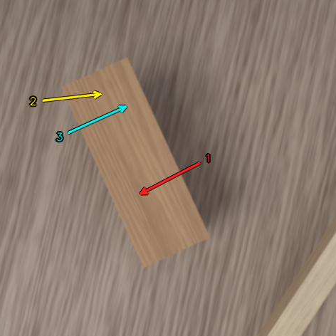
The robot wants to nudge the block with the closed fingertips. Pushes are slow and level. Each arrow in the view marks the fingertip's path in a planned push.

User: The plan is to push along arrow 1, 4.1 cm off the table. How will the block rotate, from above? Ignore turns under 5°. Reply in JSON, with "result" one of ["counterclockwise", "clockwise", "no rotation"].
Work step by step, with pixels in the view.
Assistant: The push goes from (199, 163) to (140, 193).
In the view, it goes mostly left.
The center of mass is at (139, 167).
The push's line passes below the center of mass.
Pushing left, below the center of mass, turns it clockwise.
Answer: {"result": "clockwise"}
